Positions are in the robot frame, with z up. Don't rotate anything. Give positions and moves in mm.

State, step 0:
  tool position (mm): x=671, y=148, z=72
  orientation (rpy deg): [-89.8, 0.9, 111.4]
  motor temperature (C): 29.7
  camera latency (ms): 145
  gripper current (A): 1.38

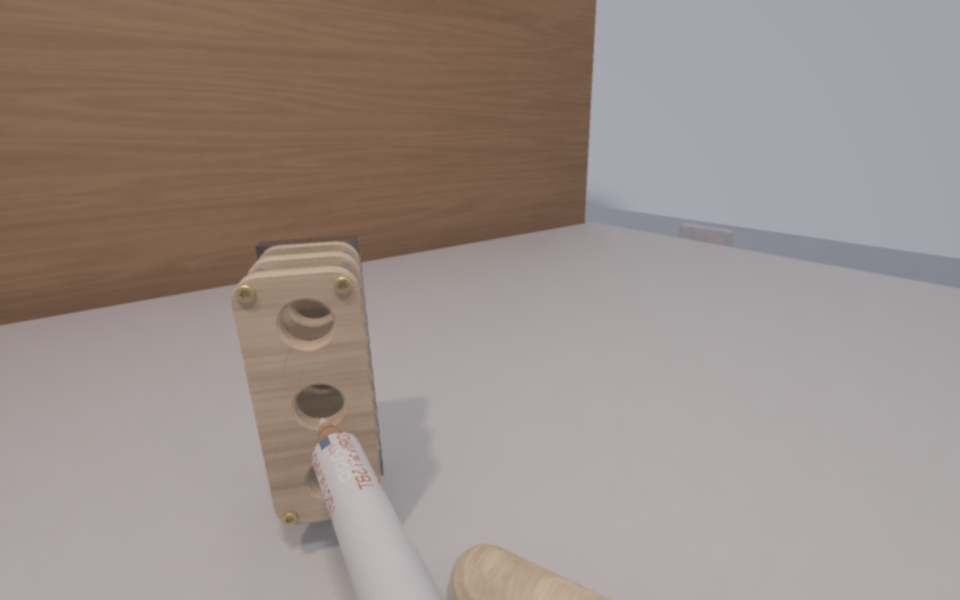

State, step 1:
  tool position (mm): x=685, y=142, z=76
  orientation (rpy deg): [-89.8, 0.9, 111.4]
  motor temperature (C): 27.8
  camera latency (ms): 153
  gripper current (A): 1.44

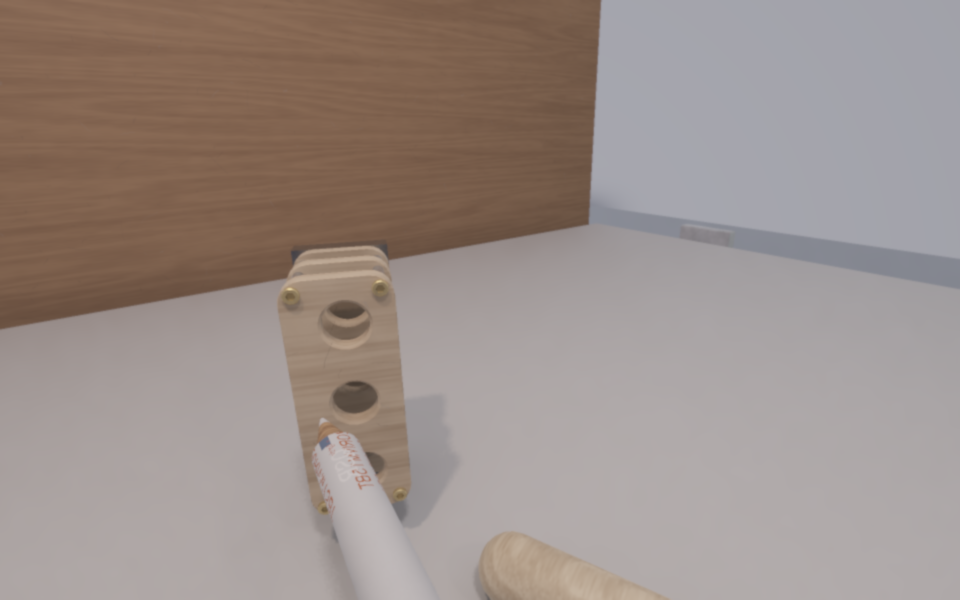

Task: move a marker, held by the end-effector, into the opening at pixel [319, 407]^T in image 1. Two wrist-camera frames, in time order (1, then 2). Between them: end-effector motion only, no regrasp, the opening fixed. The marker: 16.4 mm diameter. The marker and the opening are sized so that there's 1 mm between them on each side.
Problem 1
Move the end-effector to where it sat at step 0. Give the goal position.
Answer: x=671, y=148, z=72
